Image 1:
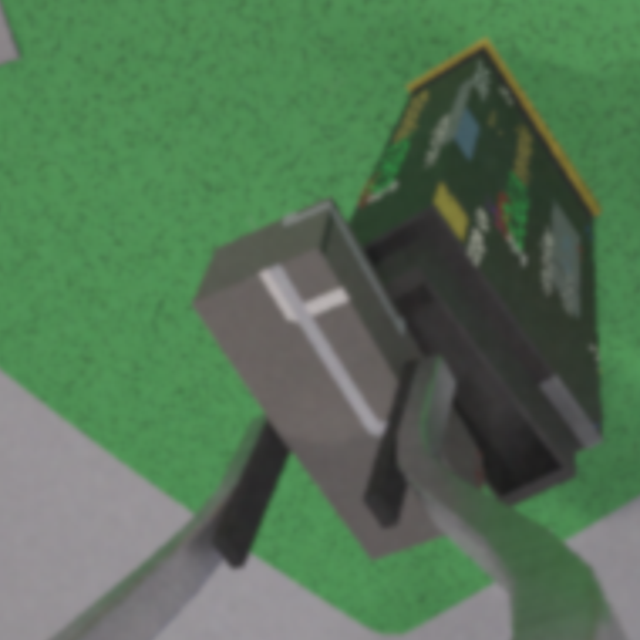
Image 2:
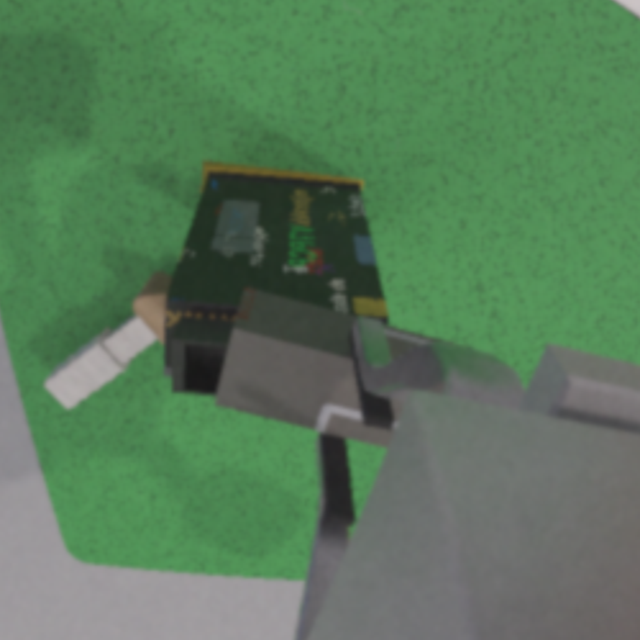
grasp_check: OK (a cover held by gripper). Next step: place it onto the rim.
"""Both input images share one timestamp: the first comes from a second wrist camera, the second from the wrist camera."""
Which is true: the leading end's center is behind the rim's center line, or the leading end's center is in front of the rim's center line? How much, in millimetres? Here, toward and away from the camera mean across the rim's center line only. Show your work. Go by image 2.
Image 2: leading end at (349, 354), rim at (272, 375)
Image 1: leading end at (354, 357), rim at (463, 397)
Let g be the gap along the axis, d the offset away from image 2's camera, and s the offset to the right in image 2
s ≈ 16.8 mm
In image 2 it looks -5.4 mm out along the axis: 0.54 g + 0.84 d - 0.08 s = -5.4
In image 1 it looks -3.2 mm out along the axis: 0.57 g - 0.62 d - 0.55 s = -3.2
Solving: g = 3.1 mm, d = -6.9 mm
Final answer: in front, 6.9 mm
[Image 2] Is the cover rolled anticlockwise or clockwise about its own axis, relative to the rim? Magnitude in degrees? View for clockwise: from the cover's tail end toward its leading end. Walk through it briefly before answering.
Across its leading end, its midline runs from (235, 324) to (458, 382)
Matched to the rim, that would run from (233, 339) to (463, 367)
So it's rolled about 9° clockwise
Final answer: clockwise, 9 degrees
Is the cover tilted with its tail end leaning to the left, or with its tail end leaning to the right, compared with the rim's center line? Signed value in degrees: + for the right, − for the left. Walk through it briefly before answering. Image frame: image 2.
Leading end at (349, 354)
10 mm back along its center line: (347, 381)
If it were straight, that would be at (351, 379)
The difference has a component of 4.1 px to the left
At about 4.93 px/mm, that's 4.1 / 4.93 = 0.8 mm
Its tail end leans asin(0.8 / 10) = 5° that way, so its leading end points to the right
Final answer: -5
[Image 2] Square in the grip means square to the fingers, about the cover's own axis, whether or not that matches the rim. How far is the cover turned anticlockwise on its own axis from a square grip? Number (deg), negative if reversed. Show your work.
Across its leading end, its midline runs from (235, 324) to (458, 382)
Square in the fingers, that would run from (235, 324) to (458, 381)
So it's rolled about 0°
Final answer: 0
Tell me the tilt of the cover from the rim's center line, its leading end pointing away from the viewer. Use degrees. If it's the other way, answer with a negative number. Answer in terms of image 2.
-3
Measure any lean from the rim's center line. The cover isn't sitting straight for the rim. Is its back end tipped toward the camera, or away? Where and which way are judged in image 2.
Away
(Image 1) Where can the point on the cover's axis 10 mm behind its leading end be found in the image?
(349, 396)
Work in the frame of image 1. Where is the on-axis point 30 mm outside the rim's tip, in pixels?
(444, 525)
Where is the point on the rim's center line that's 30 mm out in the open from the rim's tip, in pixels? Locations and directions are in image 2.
(267, 460)
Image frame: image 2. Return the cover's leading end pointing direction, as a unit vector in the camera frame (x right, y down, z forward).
[0.10, -0.53, 0.84]
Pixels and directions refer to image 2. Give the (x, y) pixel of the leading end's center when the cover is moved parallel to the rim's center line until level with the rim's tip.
(348, 346)
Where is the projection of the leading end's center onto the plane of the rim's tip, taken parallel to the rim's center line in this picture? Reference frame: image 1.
(358, 347)
